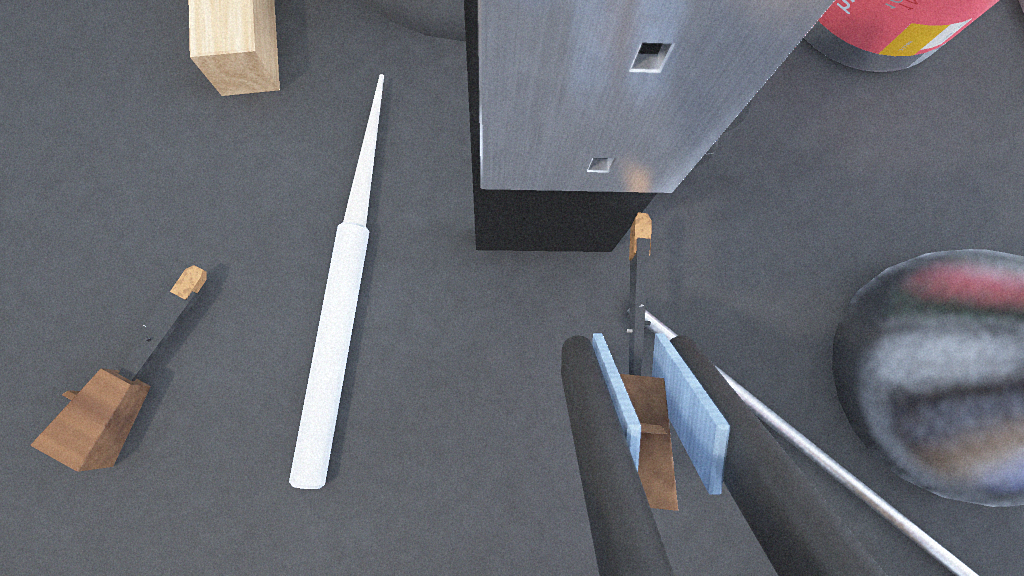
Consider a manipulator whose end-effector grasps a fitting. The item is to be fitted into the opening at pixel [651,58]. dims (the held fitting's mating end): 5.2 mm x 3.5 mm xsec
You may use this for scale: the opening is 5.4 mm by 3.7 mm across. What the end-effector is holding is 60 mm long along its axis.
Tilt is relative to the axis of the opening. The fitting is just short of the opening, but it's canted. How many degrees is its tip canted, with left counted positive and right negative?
-5°
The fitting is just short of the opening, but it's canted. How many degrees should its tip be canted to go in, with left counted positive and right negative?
+5°
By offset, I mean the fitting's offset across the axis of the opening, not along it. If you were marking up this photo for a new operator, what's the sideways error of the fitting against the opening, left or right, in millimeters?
Left, 3 mm
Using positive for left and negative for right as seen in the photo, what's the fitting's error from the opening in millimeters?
+3 mm
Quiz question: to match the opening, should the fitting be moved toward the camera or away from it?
Toward it
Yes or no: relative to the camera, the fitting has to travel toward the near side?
Yes
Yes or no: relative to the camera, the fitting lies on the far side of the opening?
Yes
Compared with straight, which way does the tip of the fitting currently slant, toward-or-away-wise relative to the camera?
Away from the camera
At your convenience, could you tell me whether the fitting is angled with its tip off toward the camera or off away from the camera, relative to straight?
Away
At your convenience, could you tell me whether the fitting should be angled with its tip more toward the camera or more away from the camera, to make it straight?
Toward
